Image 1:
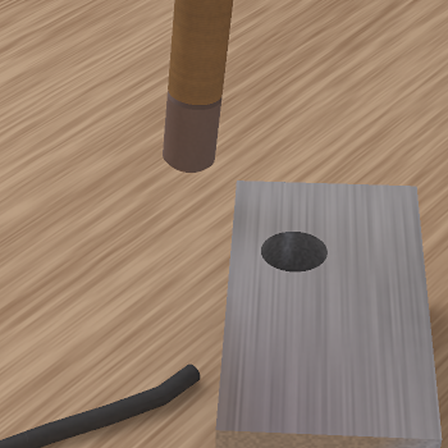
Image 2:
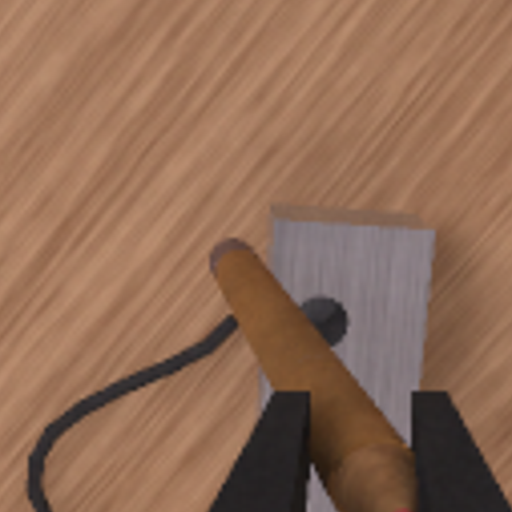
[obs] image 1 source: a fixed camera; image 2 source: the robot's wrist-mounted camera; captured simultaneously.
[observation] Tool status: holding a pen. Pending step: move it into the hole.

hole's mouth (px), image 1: [294, 251]
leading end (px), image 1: [188, 161]
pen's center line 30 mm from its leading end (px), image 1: [202, 11]
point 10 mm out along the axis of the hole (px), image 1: [296, 206]
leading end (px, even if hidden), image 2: [232, 261]
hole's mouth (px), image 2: [320, 323]
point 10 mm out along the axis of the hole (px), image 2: [324, 333]
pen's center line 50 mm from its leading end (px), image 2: [264, 310]
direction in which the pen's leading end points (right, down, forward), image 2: [-0.22, -0.25, 0.94]
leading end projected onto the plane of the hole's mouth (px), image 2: [231, 253]
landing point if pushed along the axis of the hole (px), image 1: [189, 202]

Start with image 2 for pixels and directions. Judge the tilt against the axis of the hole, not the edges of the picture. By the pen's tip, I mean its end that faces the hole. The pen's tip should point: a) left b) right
b

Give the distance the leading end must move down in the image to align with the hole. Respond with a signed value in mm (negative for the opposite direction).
16.5

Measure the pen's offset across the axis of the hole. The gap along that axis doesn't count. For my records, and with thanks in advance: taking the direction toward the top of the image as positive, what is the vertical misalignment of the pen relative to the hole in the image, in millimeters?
+16.5 mm
